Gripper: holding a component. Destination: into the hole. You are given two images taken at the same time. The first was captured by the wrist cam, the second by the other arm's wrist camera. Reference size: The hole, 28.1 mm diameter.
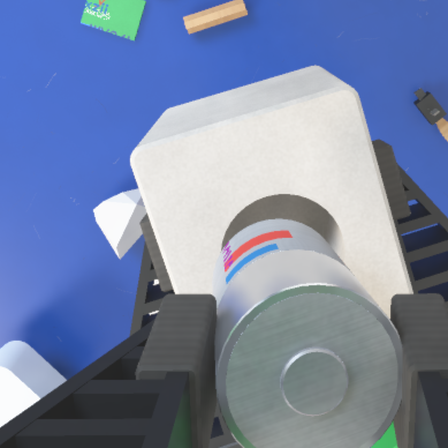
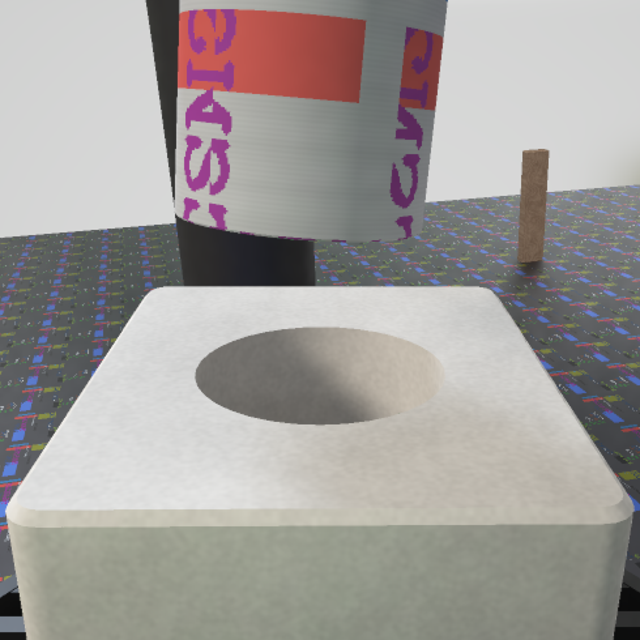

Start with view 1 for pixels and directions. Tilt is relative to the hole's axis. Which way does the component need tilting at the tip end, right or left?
Right
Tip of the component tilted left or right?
Left
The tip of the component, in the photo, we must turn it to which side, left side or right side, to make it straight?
right
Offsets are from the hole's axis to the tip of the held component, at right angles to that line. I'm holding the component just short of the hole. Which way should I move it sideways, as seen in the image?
Right.
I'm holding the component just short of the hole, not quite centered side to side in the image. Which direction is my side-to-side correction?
Rightward.
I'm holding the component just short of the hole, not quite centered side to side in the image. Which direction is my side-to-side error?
Leftward.
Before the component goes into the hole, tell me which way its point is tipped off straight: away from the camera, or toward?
Away
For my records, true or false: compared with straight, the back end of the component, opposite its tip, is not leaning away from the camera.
True
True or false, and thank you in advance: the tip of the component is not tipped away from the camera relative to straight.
False
